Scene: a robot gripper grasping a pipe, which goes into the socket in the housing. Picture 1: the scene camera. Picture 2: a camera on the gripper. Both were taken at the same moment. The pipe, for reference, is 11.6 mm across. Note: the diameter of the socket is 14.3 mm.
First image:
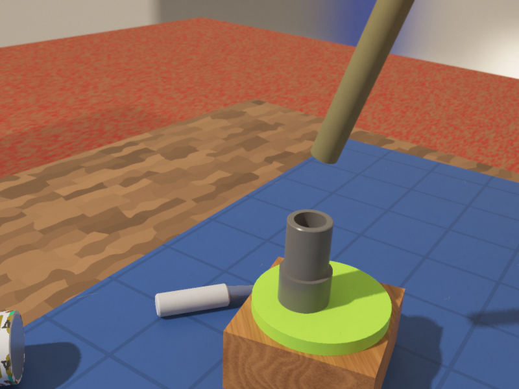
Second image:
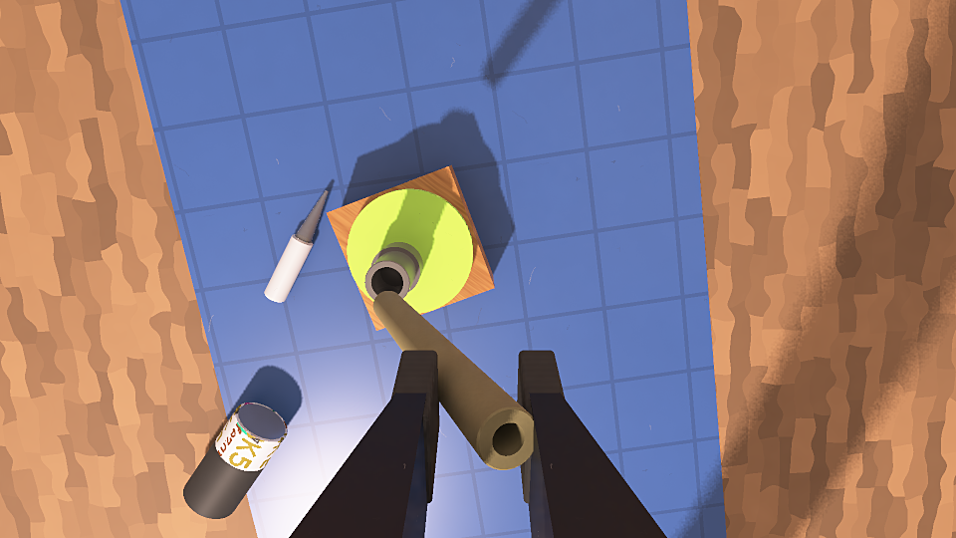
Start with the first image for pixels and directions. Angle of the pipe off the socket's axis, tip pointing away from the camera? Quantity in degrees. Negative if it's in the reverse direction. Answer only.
8

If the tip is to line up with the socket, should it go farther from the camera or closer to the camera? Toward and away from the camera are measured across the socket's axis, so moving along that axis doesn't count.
Farther

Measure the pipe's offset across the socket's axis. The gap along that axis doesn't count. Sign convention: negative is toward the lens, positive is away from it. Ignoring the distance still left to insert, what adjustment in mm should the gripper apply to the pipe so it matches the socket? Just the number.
4.4

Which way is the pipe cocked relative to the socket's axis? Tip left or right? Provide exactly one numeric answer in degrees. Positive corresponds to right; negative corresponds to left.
-17

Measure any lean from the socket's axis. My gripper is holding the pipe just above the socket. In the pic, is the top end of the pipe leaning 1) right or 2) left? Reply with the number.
1

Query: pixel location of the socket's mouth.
[310, 219]

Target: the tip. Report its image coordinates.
[324, 155]

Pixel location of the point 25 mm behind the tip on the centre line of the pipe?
[348, 101]

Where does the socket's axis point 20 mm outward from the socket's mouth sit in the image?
[314, 177]

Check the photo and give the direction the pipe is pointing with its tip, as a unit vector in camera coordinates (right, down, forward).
[-0.31, 0.77, 0.56]

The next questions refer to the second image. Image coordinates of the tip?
[387, 305]

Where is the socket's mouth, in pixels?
[387, 282]

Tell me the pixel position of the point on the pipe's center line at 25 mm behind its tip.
[399, 318]

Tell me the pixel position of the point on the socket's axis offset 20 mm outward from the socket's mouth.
[379, 293]

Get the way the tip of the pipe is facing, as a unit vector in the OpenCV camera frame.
[-0.31, -0.12, 0.94]

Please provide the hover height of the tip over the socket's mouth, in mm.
32.2

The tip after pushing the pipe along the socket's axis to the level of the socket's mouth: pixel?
[399, 286]

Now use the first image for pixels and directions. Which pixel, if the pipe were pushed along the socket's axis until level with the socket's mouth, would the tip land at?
[317, 225]

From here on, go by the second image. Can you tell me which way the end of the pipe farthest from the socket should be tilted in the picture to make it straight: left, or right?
Left

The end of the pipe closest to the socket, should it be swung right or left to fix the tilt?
It should be swung right.
